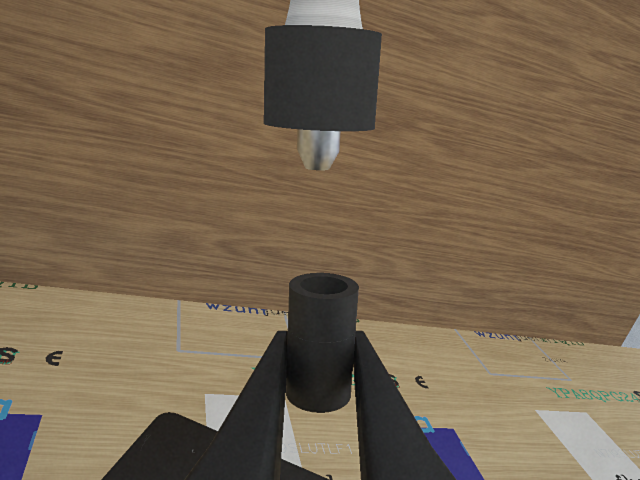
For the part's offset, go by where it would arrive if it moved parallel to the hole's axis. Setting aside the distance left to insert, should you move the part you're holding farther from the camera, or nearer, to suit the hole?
Nearer
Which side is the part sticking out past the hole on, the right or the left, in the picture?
left
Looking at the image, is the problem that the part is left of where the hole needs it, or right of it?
It's left of it.
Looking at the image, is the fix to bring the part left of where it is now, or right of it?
The fix is to bring it right.
